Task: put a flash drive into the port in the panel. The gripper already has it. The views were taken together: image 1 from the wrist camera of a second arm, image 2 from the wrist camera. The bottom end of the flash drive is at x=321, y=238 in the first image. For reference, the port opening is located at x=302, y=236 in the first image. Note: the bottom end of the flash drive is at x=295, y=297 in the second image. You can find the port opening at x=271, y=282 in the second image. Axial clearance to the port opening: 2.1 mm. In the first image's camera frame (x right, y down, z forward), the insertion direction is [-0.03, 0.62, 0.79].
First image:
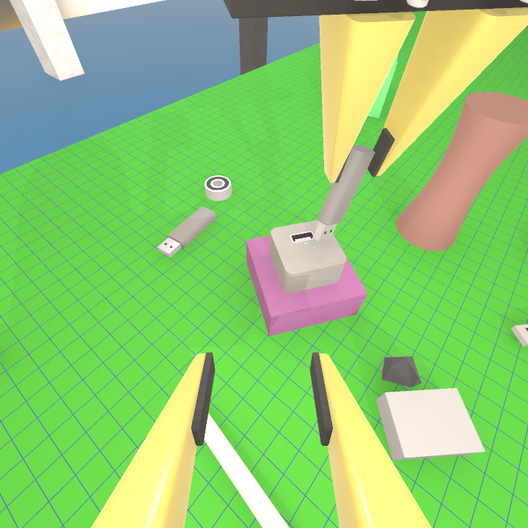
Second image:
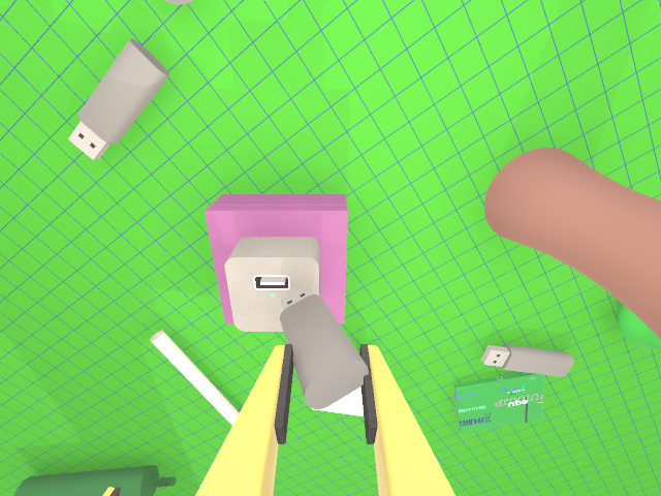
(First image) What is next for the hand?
Tilt the flash drive's rear end 9 deg left and 17 deg towards the camera, pivoting on its tip. Turn it 23 deg clockwise, as seen from its rear end. Move the flash drive 1.1 cm left. Then guide it straight in.

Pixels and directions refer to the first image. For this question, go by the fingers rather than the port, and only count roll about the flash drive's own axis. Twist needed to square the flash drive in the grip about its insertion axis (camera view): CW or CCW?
CW

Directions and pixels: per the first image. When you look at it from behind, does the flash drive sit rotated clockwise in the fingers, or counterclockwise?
counterclockwise
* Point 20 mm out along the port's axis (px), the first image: x=307, y=210
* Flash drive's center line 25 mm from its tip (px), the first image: x=339, y=199
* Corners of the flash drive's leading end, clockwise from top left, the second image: x=279, y=300, x=306, y=285, x=311, y=294, x=284, y=309
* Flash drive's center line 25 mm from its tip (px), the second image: x=310, y=329
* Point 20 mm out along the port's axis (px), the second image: x=262, y=315
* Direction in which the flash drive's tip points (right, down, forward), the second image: [-0.29, -0.26, 0.92]
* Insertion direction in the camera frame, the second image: [0.00, -0.44, 0.90]
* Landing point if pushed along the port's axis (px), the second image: x=296, y=294
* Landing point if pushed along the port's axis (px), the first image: x=320, y=240
